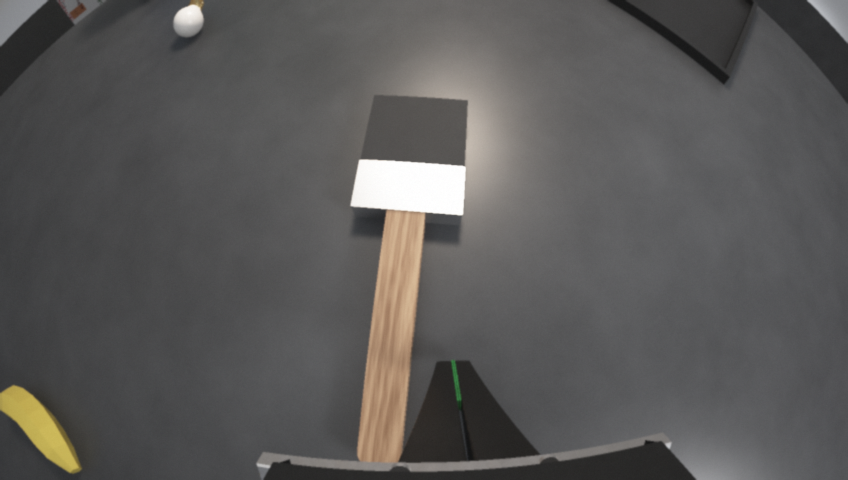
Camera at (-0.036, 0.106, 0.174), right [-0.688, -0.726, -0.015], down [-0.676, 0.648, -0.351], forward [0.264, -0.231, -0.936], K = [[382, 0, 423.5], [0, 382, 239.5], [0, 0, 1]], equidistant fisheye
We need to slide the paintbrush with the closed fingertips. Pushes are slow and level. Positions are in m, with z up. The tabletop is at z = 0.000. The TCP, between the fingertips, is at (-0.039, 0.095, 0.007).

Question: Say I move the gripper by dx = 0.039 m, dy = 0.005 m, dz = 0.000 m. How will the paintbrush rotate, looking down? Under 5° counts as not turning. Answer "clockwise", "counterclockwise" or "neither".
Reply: clockwise

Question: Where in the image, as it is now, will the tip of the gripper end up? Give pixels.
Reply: (383, 309)

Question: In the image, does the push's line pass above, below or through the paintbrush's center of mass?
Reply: Below it

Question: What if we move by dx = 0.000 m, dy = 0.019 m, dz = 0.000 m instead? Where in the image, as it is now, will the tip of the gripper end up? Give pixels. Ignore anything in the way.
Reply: (420, 395)

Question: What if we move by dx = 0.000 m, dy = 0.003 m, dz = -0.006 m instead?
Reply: (447, 369)
